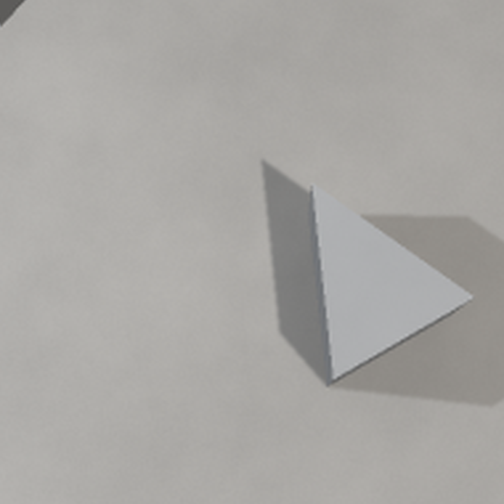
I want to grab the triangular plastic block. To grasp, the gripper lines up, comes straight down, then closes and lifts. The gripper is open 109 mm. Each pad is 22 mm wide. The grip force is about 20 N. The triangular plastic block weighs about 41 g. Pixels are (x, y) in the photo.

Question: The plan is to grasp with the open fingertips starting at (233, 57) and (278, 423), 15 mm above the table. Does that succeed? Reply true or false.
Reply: false
